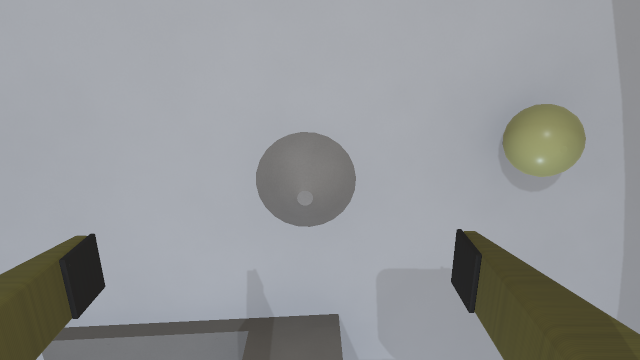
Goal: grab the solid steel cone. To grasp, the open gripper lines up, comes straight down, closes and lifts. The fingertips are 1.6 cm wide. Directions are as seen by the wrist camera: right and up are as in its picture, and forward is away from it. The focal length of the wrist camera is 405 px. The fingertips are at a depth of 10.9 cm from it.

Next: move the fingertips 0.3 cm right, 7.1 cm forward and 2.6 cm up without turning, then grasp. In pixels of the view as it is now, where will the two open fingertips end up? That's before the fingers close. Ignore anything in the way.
[193, 169] and [406, 167]

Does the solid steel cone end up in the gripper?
No

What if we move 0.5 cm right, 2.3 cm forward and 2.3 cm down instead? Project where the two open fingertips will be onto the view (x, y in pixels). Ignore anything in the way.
[154, 316] and [444, 312]

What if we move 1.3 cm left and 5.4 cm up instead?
[53, 60] and [405, 58]

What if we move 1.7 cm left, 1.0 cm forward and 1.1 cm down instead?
[62, 290] and [385, 285]

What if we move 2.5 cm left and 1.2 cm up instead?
[6, 215] and [359, 210]
